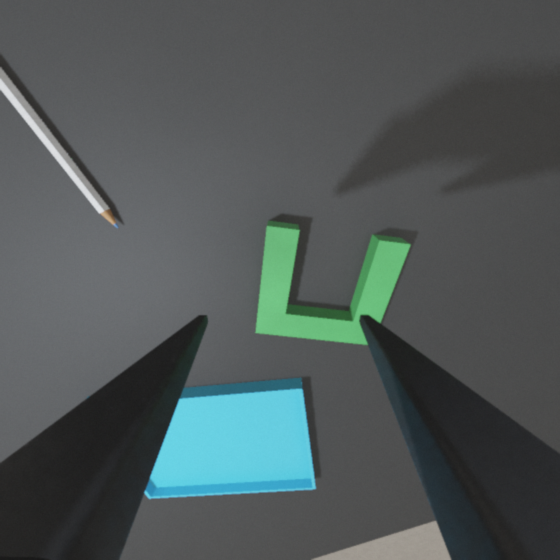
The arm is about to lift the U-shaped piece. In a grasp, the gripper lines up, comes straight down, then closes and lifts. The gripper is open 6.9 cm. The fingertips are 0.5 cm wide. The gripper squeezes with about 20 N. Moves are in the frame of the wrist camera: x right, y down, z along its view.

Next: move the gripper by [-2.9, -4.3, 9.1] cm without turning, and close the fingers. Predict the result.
A finger hits the U-shaped piece on the way in.

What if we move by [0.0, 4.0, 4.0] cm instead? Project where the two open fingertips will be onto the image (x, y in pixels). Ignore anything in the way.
[226, 373] and [338, 373]

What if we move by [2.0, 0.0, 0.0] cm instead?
[251, 318] and [403, 318]

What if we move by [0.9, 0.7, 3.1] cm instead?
[238, 322] and [357, 322]

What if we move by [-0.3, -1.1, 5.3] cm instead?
[226, 289] and [329, 289]
